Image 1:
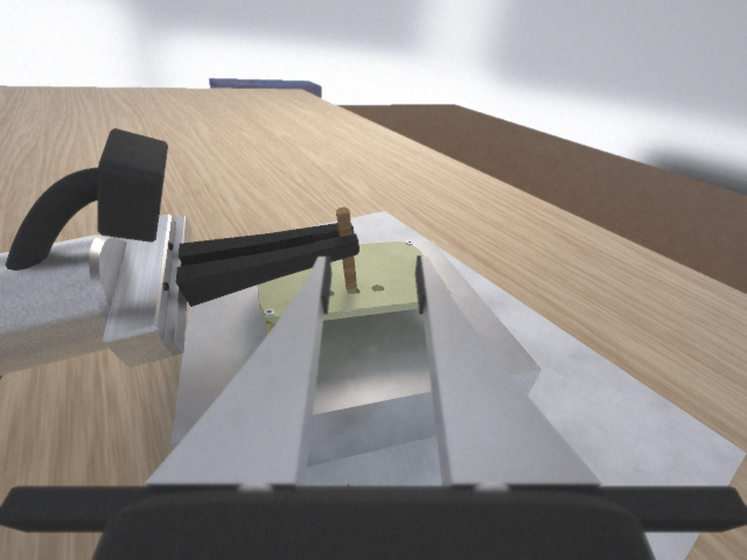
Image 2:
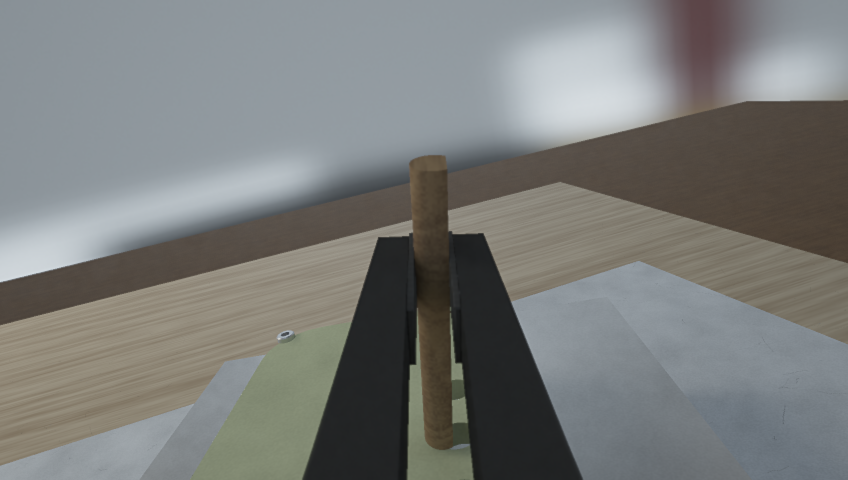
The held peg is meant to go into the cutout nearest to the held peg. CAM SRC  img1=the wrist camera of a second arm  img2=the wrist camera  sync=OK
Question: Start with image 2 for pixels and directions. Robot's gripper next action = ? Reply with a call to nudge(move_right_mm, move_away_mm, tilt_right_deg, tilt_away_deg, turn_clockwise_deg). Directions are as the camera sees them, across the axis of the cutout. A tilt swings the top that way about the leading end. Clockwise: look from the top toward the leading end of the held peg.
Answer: nudge(3.5, 0.2, -8, 12, 0)

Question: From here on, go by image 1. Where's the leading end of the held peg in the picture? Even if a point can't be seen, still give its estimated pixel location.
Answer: (351,287)

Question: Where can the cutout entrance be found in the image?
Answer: (353,291)

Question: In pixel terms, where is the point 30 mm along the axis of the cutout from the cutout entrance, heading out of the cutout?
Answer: (356,255)

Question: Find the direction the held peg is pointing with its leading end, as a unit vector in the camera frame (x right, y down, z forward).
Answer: [0.03, 0.69, 0.72]

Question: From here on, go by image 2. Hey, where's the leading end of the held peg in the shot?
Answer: (442,435)

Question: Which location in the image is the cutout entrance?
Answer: (457,435)

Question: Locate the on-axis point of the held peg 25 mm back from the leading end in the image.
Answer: (439,350)

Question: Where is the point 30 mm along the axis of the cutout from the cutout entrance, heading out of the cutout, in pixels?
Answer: (433,320)

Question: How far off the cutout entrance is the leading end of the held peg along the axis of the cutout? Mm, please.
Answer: 1.1 mm

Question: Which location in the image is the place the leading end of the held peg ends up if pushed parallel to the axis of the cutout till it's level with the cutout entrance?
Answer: (443,439)

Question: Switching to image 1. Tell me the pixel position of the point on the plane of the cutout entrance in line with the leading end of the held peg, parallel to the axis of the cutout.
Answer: (351,288)

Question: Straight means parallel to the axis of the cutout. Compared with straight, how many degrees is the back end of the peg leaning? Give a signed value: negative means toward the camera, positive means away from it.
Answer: -12°

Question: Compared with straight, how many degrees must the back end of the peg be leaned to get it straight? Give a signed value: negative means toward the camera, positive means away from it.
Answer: +12°

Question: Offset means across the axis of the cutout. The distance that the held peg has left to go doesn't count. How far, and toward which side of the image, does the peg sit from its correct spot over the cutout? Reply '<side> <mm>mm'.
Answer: left 1.6mm

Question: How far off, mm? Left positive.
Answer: 1.6 mm
